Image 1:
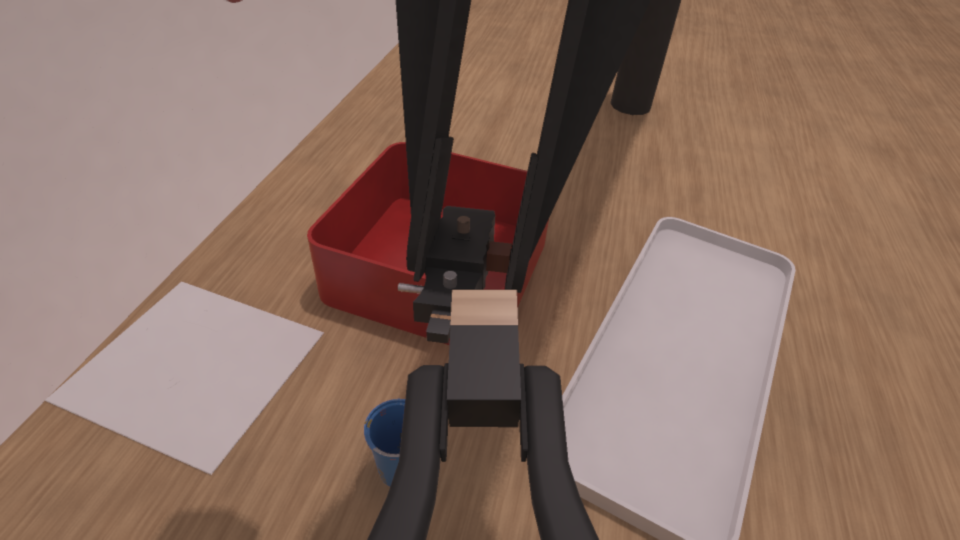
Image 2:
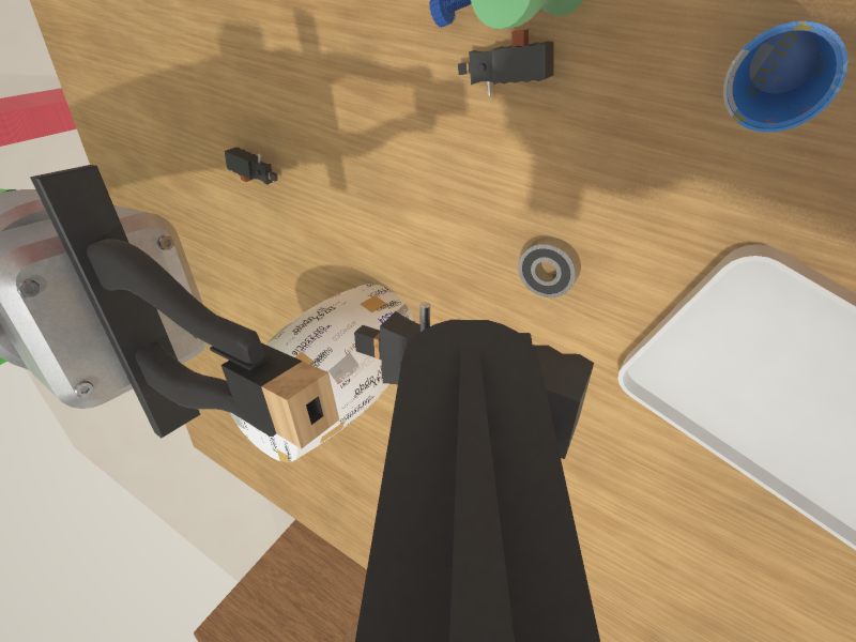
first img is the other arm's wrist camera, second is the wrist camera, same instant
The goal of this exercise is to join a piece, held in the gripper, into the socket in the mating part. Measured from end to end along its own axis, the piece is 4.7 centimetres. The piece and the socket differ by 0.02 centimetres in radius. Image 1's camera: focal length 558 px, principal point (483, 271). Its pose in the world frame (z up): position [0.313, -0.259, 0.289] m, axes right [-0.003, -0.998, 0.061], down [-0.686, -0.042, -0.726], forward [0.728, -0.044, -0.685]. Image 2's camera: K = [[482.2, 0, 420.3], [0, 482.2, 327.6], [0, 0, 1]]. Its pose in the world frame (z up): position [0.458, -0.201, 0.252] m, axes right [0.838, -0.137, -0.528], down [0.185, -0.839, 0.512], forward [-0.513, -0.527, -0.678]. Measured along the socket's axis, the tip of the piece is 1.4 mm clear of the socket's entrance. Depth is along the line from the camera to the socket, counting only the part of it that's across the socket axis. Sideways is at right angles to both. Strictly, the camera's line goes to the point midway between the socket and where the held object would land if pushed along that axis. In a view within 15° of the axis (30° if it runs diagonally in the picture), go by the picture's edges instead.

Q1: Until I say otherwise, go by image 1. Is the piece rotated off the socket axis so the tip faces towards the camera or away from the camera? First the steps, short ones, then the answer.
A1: Tip at (437, 337)
30 mm back along its center line: (460, 258)
If it were straight, that would be at (443, 241)
The difference has a component of 14.0 px away from the camera
At about 2.55 px/mm, that's 14.0 / 2.55 = 5.5 mm
Its rear end leans asin(5.5 / 30) = 11° that way, so its tip points towards the camera
=> Towards
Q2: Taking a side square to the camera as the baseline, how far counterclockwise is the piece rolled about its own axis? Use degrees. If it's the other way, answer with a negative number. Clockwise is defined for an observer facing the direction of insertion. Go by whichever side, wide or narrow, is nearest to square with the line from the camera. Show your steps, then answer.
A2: Across its tip, its midline runs from (426, 336) to (448, 339)
Square to the camera, that would run from (426, 334) to (447, 340)
So it's rolled about 12° clockwise
=> -12
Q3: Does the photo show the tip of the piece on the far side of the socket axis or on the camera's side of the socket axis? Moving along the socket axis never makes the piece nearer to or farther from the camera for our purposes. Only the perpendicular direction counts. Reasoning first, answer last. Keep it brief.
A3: Image 1: tip at (437, 337), socket at (484, 306)
Image 2: tip at (358, 337), socket at (315, 410)
Let g be the gap along the axis, d the offset away from image 1's camera, and s the offset to the right in image 1
s ≈ -9.9 mm
In image 1 it looks -7.2 mm out along the axis: 0.8 g - 0.6 d - 0.03 s = -7.2
In image 2 it looks 0.6 mm out along the axis: 0.73 g + 0.37 d + 0.58 s = 0.6
Solving: g = 1.4 mm, d = 14.4 mm
=> Far side
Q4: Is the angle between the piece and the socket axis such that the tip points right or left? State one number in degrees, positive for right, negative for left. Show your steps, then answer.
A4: Tip at (437, 337)
30 mm back along its center line: (460, 258)
If it were straight, that would be at (443, 241)
The difference has a component of 16.7 px right
At about 3.78 px/mm, that's 16.7 / 3.78 = 4.4 mm
Its rear end leans asin(4.4 / 30) = 8° that way, so its tip points left
=> -8
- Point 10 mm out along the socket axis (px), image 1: (484, 269)
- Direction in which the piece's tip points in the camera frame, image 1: [-0.14, 0.62, -0.78]
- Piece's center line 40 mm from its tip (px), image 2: (543, 398)
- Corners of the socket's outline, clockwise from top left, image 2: (305, 404), (318, 395), (323, 416), (311, 425)
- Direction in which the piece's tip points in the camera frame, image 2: [-0.89, -0.27, 0.38]
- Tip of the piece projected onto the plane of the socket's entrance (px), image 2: (354, 336)
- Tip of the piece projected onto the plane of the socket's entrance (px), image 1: (436, 343)
